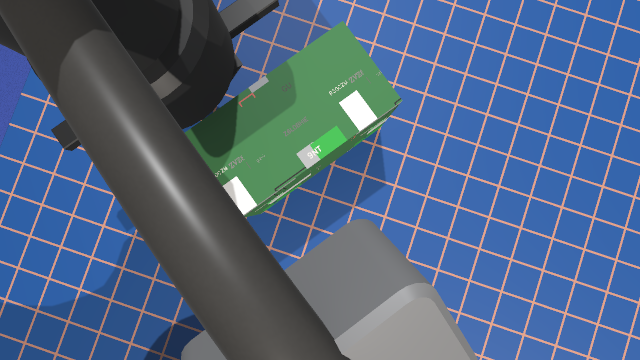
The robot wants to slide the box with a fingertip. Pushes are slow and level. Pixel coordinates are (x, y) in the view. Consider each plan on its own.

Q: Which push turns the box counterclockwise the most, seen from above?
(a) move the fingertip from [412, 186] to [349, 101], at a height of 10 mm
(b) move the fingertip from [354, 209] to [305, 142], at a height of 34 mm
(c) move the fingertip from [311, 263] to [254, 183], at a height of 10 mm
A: (a)

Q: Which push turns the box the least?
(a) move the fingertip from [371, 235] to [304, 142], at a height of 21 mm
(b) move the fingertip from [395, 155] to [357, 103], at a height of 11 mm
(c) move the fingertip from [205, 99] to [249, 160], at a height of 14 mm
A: (a)
